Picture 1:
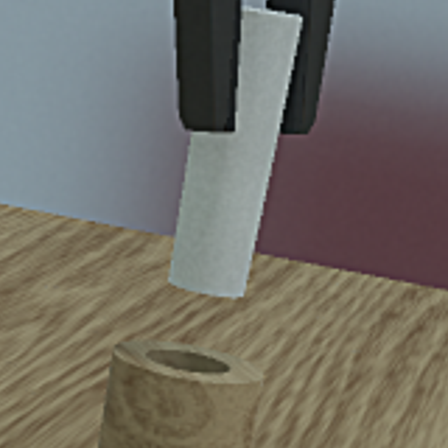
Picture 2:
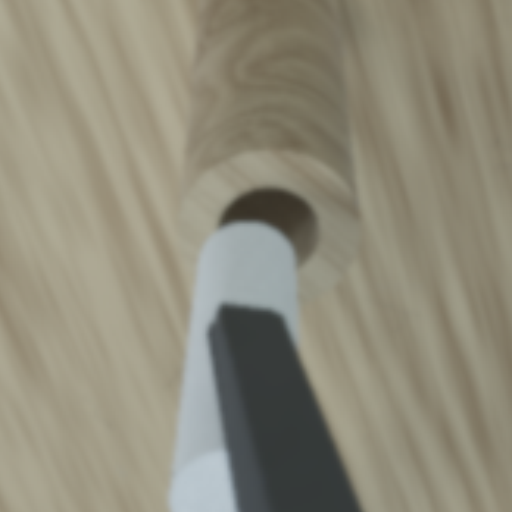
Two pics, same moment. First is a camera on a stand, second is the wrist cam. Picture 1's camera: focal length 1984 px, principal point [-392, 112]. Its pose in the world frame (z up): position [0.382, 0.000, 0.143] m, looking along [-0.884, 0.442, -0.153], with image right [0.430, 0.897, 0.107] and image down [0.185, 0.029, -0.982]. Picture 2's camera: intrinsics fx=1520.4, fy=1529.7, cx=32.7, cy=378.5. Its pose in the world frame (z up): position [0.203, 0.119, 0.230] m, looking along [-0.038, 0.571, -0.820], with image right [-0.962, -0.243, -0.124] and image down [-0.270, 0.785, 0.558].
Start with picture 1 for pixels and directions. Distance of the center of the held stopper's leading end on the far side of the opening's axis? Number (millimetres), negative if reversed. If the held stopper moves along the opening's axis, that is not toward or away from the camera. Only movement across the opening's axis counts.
-3.4
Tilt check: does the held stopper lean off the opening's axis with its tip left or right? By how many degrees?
2° left
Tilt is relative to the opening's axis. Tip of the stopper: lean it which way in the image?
Right
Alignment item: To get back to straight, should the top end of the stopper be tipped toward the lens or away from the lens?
The top end should be tipped 2° toward the lens.
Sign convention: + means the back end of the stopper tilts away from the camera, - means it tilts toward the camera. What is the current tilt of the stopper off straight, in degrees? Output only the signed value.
+2
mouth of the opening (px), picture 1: [187, 361]
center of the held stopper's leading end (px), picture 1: [205, 287]
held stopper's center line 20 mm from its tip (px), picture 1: [232, 146]
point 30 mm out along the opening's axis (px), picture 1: [220, 153]
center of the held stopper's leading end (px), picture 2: [246, 264]
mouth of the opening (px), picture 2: [268, 233]
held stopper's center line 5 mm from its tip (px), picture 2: [245, 289]
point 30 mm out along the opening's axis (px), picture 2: [269, 380]
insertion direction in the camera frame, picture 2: [0.12, -0.56, 0.82]
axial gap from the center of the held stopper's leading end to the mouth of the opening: 11.6 mm
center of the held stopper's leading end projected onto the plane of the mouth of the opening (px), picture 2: [247, 212]
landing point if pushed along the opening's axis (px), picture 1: [193, 368]
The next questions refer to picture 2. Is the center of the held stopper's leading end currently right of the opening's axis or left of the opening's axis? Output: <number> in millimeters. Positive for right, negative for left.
-2.3
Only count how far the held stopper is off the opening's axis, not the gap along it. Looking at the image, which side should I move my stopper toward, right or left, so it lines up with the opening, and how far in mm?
Right, 2.3 mm
